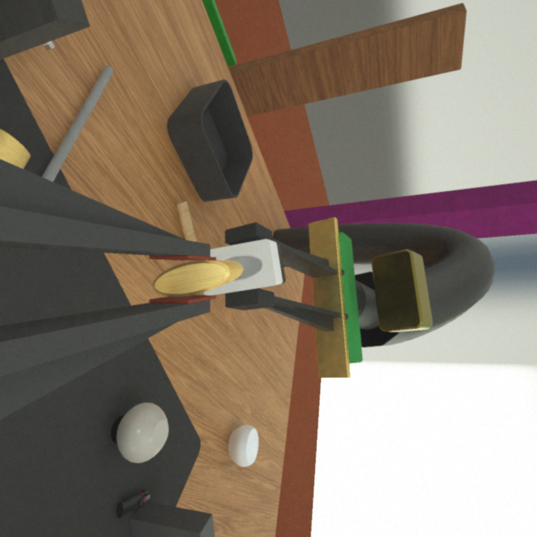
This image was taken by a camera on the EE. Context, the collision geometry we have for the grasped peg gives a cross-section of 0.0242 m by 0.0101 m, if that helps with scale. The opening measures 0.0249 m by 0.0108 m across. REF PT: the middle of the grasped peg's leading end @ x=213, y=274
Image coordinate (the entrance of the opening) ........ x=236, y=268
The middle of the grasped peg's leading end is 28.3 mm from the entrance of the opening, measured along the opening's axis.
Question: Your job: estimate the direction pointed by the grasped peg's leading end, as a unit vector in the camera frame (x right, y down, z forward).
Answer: [0.05, -0.02, 1.00]

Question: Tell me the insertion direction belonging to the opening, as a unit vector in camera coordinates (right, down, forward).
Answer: [0.23, 0.00, 0.97]

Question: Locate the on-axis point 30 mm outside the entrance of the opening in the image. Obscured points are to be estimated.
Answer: x=212, y=268

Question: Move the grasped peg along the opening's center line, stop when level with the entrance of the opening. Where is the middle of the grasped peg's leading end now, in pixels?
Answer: x=236, y=273

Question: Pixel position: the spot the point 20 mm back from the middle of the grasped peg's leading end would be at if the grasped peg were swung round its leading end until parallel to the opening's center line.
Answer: x=192, y=275

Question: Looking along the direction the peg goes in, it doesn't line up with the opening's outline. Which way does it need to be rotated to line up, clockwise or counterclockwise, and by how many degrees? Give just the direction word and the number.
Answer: clockwise 3

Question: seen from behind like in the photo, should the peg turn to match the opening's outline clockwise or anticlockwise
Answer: clockwise

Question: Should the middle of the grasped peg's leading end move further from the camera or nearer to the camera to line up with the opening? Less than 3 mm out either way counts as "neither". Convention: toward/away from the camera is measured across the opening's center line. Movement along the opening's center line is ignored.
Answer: neither

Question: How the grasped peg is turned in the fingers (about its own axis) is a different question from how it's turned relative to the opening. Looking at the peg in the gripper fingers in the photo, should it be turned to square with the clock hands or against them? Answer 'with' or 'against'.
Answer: with

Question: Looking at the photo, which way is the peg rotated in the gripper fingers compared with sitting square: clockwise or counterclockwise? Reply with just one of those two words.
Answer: counterclockwise

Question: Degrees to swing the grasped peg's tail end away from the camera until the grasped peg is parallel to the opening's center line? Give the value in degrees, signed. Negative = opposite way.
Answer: 10

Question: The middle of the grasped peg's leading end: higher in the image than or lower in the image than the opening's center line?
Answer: lower

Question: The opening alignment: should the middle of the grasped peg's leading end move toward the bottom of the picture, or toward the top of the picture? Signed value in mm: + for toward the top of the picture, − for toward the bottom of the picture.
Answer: 2
